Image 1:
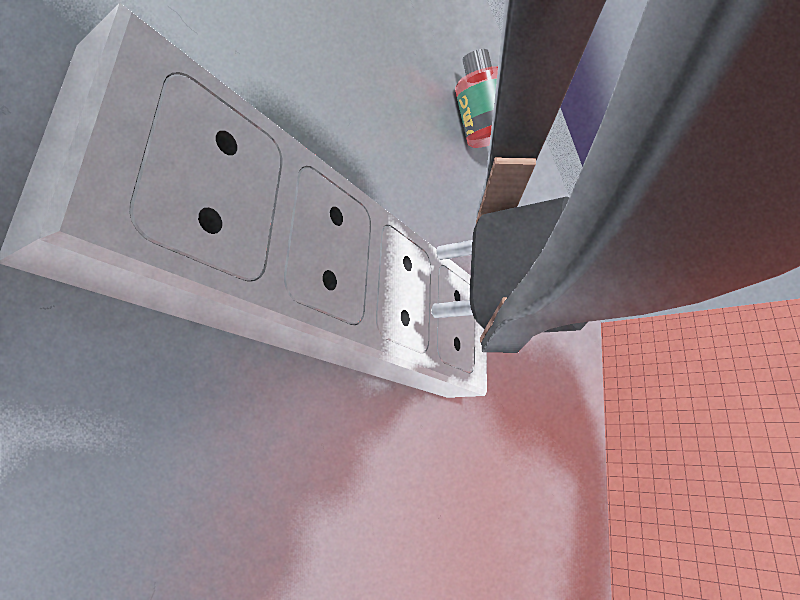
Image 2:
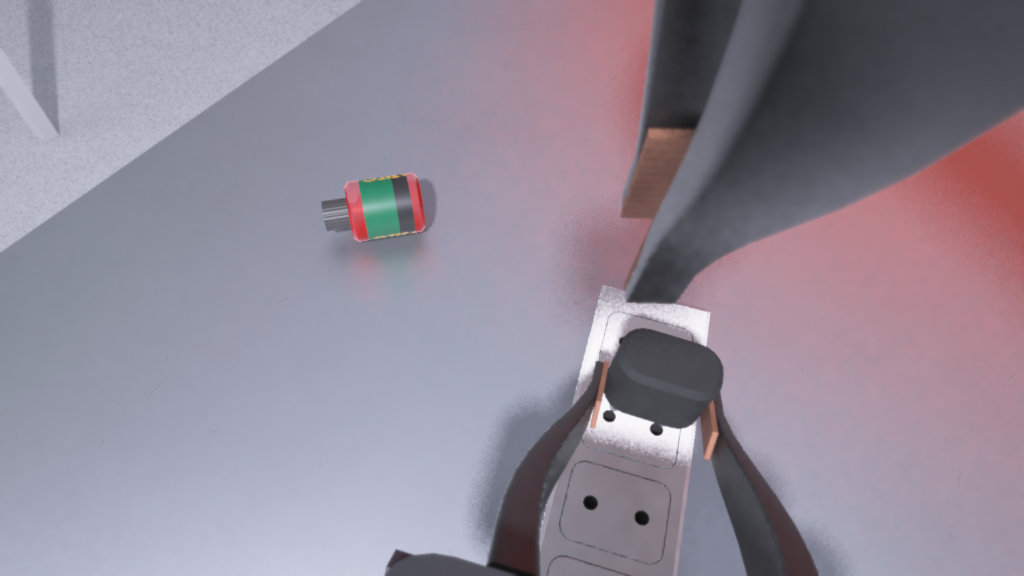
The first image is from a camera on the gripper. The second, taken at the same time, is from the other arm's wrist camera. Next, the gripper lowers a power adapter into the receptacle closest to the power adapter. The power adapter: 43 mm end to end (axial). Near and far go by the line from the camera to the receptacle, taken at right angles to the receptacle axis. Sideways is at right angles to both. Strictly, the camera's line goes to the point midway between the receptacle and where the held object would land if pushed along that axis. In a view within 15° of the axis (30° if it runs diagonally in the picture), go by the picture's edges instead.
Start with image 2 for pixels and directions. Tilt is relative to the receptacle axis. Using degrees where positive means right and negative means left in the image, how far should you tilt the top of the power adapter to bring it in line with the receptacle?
-3.5°

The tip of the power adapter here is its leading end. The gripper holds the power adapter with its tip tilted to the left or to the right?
The tip is tilted to the left.

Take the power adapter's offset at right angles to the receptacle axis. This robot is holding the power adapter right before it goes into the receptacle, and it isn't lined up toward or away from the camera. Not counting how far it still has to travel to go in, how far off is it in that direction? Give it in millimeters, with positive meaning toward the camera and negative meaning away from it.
+2 mm

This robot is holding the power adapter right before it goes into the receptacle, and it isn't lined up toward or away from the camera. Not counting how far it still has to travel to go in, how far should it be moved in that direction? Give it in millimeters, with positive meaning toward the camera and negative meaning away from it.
-2 mm

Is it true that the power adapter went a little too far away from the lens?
No
